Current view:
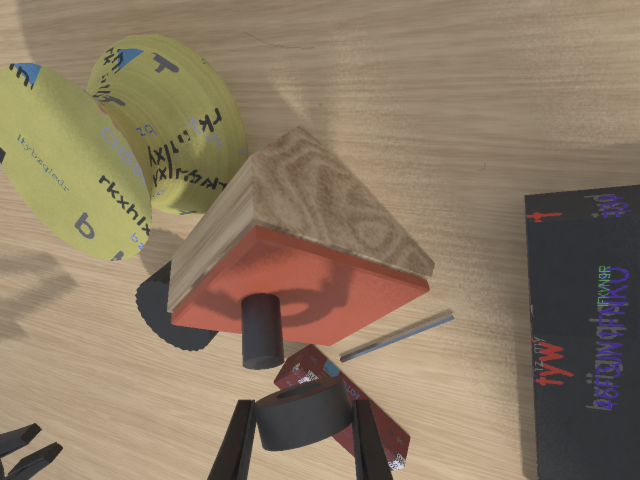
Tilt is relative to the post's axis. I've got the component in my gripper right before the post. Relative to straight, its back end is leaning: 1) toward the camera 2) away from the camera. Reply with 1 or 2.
2
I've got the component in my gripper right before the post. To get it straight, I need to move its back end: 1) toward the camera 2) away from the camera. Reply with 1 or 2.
1
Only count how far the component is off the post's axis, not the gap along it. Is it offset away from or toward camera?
Away
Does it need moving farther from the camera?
No.
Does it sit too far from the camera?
Yes.
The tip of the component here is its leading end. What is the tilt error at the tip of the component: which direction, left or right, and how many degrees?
Left, 10°
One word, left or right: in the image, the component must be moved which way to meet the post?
left
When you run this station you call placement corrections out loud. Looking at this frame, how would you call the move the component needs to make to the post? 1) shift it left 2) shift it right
1
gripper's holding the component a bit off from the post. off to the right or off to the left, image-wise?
to the right
